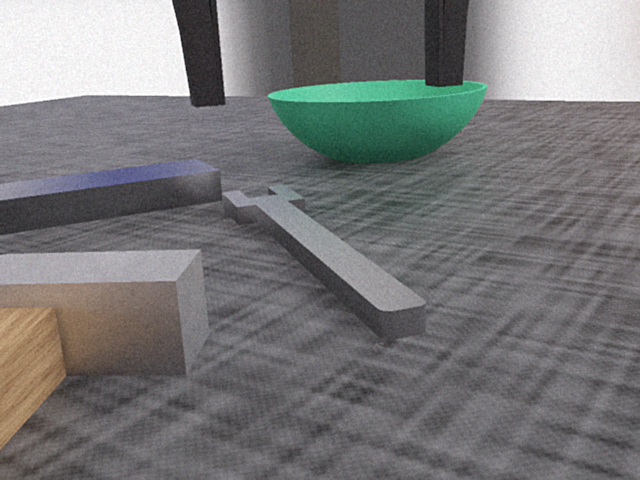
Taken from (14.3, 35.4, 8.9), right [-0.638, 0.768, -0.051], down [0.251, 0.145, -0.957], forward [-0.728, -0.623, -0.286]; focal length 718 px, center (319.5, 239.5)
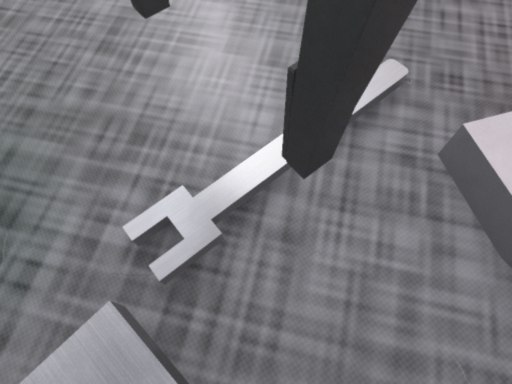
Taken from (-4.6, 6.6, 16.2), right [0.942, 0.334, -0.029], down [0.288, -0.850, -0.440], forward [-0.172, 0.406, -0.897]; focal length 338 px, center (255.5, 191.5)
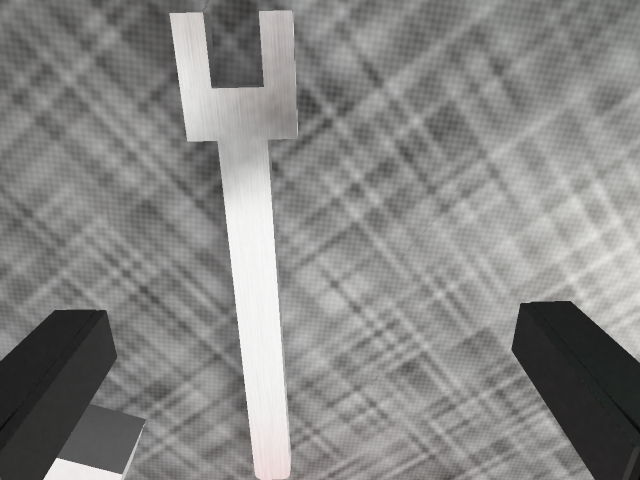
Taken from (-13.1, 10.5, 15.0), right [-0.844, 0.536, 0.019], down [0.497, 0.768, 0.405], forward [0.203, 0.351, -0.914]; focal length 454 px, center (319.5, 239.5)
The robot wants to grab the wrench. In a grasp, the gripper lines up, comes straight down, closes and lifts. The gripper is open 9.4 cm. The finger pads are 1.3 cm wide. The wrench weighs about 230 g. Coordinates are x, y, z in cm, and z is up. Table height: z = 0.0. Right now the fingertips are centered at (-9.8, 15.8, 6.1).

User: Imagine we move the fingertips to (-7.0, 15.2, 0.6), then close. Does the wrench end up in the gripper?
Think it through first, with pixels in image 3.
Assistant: Open fingertips: (101, 264) and (369, 260)
Their height above the table: 0.6 cm
Way in: clear.
The fingers overlap it by 0.3 cm from their tips.
Width at the pads: 1.5 cm
Once gripped, the pads press on it head-on.
Weight: about 230 g
Center of mass: (256, 272), 0.5 cm horizontally from the middle of where it's gripped
The pads can hold that.
Answer: Yes.

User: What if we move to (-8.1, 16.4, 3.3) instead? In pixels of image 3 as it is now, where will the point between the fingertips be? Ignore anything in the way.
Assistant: (277, 314)

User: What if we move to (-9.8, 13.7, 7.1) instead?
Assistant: (258, 285)

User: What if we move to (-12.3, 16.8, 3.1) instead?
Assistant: (402, 254)

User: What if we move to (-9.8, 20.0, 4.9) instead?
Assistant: (393, 407)

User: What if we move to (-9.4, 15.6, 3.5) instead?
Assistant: (296, 278)

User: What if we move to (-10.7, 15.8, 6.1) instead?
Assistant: (348, 312)

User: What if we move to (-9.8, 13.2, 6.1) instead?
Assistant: (250, 246)
